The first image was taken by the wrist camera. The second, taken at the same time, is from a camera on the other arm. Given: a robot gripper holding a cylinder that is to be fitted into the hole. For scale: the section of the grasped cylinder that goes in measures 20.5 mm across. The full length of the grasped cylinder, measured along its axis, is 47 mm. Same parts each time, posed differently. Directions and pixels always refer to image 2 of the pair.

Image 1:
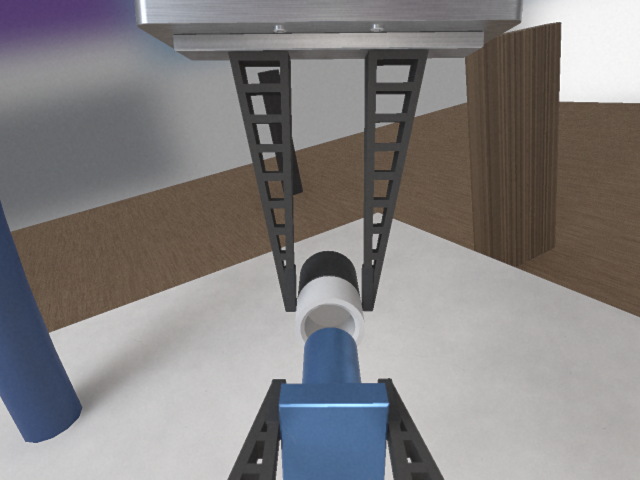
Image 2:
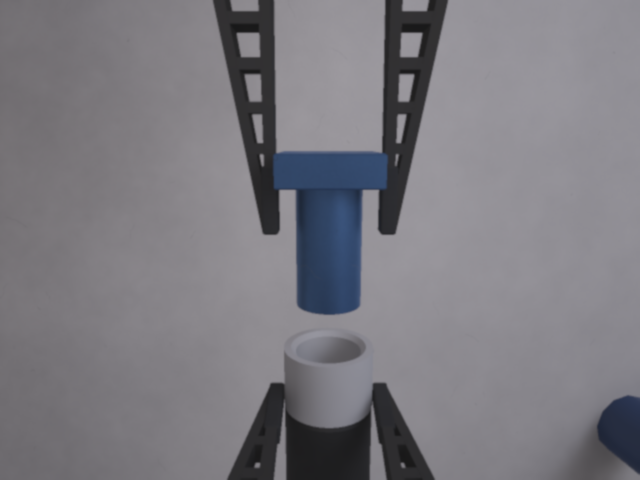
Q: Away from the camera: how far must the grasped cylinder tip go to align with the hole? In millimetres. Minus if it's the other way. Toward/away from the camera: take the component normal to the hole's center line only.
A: 0

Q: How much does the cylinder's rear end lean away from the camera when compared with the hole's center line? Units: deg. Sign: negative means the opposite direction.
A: 0

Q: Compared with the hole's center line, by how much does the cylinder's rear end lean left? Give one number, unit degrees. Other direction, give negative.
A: 0

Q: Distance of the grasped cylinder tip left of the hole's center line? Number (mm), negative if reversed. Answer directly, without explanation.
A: 0
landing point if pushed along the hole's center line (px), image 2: x=328, y=345
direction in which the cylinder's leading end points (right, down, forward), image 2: [0.00, 0.98, 0.21]

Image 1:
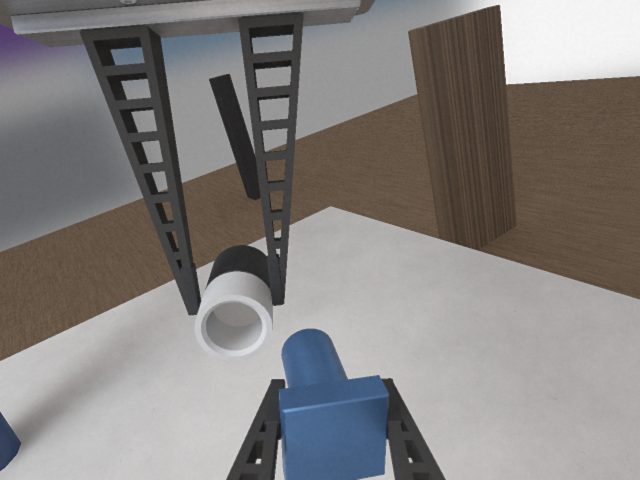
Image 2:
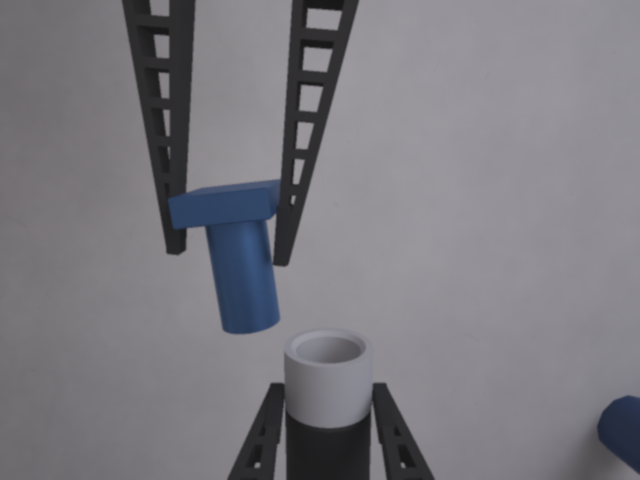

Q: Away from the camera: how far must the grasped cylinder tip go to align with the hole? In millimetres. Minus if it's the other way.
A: -14

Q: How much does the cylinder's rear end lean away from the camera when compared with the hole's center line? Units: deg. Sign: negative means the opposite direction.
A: 1

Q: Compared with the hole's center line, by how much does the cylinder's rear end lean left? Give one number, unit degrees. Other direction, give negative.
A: 7

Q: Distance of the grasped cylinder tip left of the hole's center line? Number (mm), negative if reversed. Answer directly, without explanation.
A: 26
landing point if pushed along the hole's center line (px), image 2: x=251, y=331
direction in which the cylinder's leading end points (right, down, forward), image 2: [0.12, 0.97, 0.21]

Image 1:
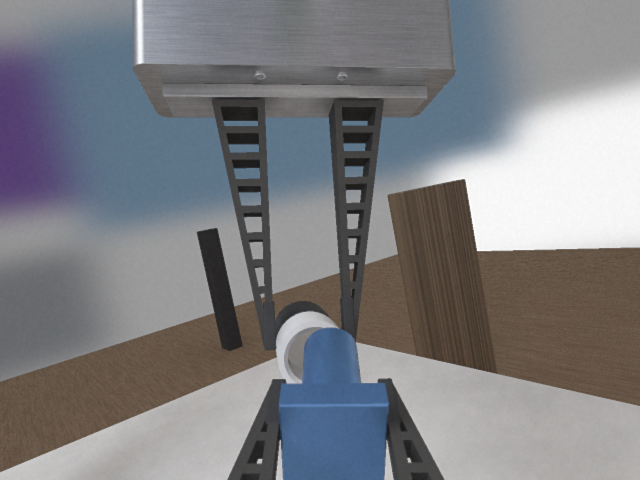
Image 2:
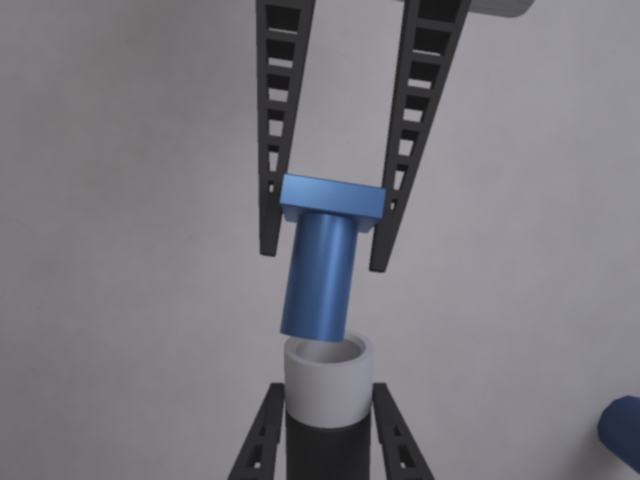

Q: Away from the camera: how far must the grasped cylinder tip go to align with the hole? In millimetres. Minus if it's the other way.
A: 4

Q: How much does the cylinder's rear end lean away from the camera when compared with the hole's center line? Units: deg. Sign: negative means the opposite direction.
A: 20

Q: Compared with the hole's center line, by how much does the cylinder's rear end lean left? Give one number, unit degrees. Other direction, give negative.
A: -8

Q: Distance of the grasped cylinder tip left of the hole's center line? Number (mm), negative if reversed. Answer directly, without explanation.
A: 5
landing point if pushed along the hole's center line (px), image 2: x=311, y=351
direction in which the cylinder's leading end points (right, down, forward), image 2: [-0.15, 0.98, -0.13]

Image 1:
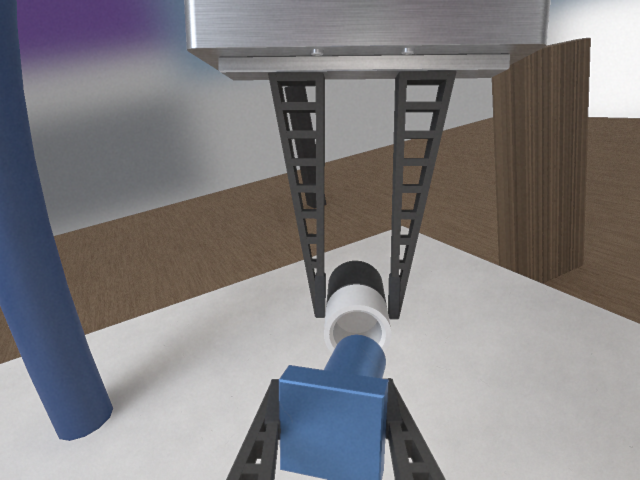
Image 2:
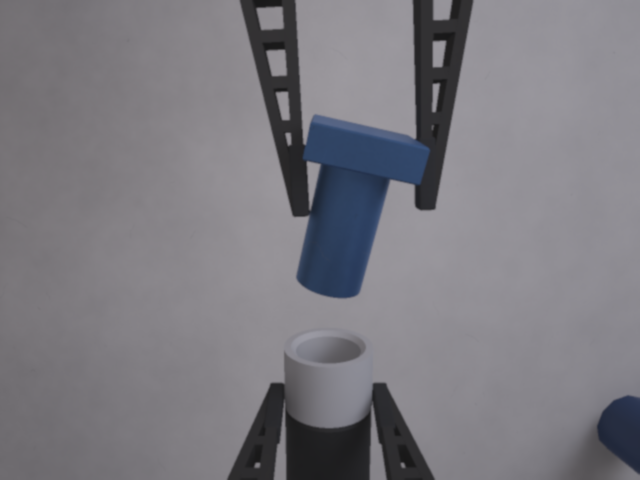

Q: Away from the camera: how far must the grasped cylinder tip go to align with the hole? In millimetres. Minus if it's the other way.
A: 3

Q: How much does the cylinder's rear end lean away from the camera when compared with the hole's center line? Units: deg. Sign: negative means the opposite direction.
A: -7

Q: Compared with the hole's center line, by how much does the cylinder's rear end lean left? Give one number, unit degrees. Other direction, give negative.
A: -12

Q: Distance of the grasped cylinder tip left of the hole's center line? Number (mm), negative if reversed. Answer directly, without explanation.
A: 0
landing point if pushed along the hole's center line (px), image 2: x=328, y=349
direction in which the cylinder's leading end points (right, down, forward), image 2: [-0.21, 0.92, 0.32]
